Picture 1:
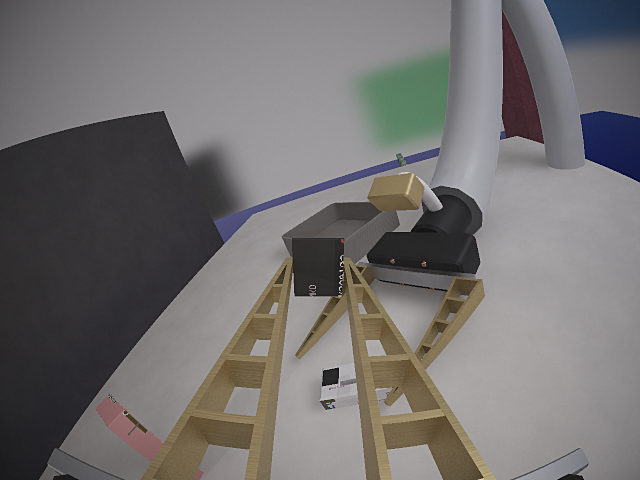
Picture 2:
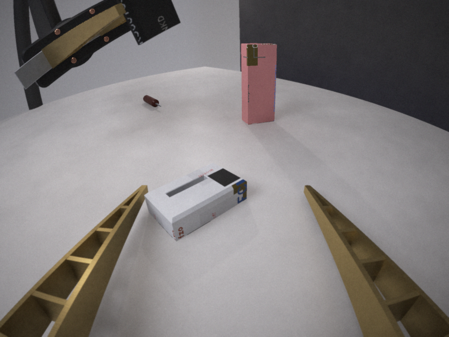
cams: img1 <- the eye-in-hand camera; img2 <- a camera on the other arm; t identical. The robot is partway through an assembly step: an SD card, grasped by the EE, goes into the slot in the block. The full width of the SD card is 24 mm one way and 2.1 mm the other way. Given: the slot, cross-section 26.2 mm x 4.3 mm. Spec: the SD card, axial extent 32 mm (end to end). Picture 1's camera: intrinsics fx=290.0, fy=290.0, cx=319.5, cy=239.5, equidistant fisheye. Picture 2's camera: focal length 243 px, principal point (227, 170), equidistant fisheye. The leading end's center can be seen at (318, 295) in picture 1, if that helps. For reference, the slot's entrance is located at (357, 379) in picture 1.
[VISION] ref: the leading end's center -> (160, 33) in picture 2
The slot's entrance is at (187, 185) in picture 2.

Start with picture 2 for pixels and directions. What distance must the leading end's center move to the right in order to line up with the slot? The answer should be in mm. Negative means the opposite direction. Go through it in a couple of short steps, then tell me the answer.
Leading end at (160, 33), slot at (187, 185)
Gap along the axis ≈ 80.5 mm
Pushed straight in, it lands at (178, 182)
Its miss has a component of 8.6 px to the left
Scale that way ≈ 1.76 px/mm
Offset = 8.6 / 1.76 = 4.9 mm
So: +4.9

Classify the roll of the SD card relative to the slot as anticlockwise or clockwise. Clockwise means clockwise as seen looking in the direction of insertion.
Anticlockwise

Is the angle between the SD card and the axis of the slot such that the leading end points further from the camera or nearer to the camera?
Further

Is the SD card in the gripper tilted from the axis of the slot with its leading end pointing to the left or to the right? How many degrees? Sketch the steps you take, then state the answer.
Leading end at (160, 33)
10 mm back along its center line: (151, 14)
If it were straight, that would be at (158, 12)
The difference has a component of 7.1 px to the left
At about 2.24 px/mm, that's 7.1 / 2.24 = 3.2 mm
Its upper end leans asin(3.2 / 10) = 19° that way, so its leading end points to the right
So: Right, 19 degrees

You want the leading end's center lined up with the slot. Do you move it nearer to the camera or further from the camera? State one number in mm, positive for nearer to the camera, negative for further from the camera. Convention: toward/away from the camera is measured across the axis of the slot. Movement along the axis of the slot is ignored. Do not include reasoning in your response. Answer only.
+4.3

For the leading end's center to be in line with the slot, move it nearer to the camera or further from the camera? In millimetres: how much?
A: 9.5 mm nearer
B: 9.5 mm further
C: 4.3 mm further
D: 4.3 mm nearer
D
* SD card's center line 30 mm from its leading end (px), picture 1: (318, 242)
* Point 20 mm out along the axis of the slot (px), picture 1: (349, 362)
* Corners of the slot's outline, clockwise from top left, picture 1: (339, 381), (376, 373), (376, 378), (339, 385)
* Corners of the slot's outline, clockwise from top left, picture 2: (165, 193), (203, 174), (208, 177), (169, 196)
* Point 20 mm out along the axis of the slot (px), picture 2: (183, 153)
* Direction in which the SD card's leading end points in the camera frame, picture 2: [0.29, 0.66, 0.69]
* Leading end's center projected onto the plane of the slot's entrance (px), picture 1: (361, 386)
